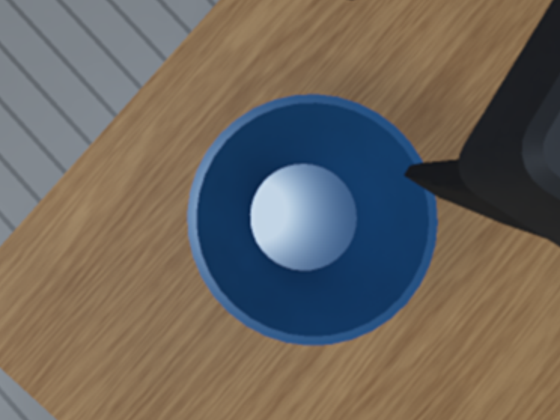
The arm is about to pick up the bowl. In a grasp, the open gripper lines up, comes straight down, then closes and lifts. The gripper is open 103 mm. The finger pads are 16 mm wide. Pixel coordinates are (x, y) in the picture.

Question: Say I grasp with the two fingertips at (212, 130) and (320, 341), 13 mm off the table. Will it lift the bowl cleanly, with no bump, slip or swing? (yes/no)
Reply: yes
